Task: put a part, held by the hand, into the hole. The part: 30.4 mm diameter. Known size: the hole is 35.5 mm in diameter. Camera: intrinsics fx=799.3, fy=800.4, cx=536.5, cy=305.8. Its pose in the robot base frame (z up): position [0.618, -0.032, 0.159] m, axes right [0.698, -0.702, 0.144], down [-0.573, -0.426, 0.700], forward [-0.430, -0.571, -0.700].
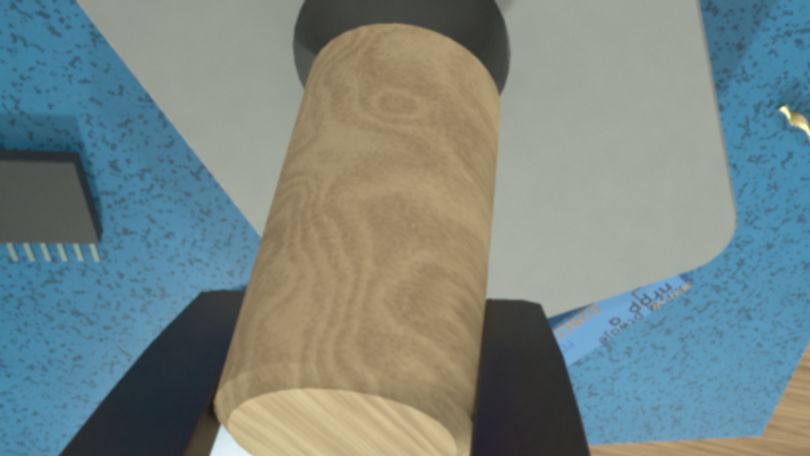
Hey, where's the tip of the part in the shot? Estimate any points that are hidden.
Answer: [407, 96]
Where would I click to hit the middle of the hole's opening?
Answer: [404, 58]
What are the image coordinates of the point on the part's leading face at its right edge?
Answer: [489, 104]
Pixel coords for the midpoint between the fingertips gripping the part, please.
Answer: [373, 303]
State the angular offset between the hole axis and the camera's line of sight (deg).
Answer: 28°
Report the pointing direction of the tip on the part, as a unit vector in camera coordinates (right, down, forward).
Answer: [0.03, -0.82, 0.57]
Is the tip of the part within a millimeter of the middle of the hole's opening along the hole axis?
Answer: no
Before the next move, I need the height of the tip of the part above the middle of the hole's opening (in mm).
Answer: 8.4 mm
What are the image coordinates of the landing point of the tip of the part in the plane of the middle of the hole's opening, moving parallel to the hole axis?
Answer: [405, 71]
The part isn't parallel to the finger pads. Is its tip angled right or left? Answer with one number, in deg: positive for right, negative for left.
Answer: 0
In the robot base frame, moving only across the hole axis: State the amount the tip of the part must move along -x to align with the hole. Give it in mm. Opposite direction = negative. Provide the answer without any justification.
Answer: -1.6
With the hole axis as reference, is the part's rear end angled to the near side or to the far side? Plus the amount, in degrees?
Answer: far side, 11°
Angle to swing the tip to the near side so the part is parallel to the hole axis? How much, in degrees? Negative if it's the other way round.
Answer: -11
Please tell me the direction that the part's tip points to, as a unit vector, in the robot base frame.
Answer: [0.25, 0.01, -0.97]
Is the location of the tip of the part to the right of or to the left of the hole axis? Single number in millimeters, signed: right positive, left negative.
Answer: 0.1
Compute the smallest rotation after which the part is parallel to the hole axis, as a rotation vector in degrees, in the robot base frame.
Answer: [0, 14, 0]
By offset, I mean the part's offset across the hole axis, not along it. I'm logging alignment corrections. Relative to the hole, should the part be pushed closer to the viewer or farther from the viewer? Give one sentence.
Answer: It should be pushed closer to the viewer.
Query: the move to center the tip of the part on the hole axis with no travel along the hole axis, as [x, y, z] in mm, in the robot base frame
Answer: [1.6, 1.5, 0.0]
